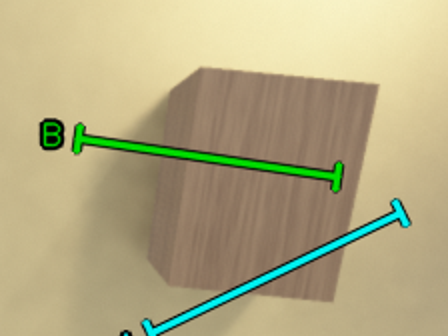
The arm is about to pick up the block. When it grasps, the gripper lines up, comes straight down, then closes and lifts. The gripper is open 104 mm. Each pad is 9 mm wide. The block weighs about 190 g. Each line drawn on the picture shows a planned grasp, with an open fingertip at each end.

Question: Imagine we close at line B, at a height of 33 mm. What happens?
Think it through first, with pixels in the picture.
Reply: Open fingertips: (78, 138) and (337, 176)
Way in: clear.
The fingers overlap it by 40 mm from their tips.
Width at the pads: 59 mm
Once gripped, the pads press on it about 5° from head-on.
Weight: about 190 g
Center of mass: (243, 186), 9 mm horizontally from the middle of where it's gripped
The pads can hold that.
Answer: It's held firmly, and lifts cleanly.
